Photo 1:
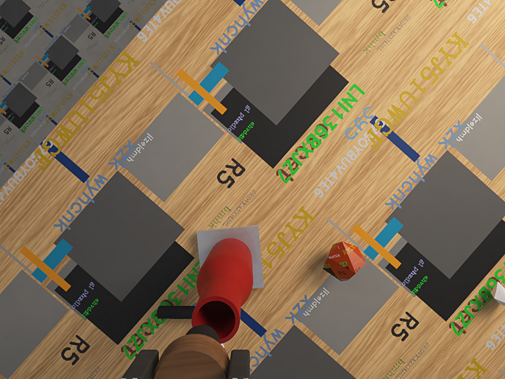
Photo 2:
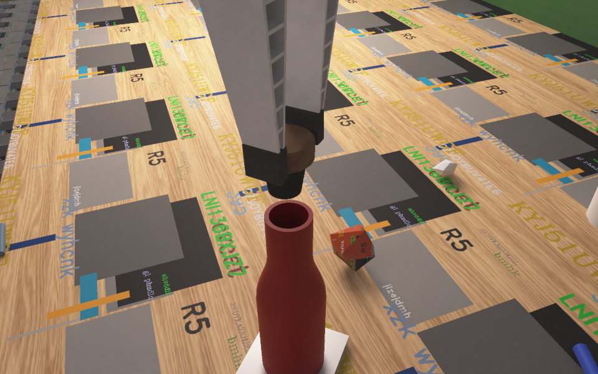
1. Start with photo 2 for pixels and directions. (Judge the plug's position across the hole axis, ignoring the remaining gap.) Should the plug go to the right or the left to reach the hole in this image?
The right

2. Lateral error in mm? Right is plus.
-1.6 mm

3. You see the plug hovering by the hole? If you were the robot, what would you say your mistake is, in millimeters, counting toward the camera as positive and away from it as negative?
+4.2 mm

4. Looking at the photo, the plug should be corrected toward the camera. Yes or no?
No

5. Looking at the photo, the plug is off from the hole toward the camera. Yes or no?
Yes
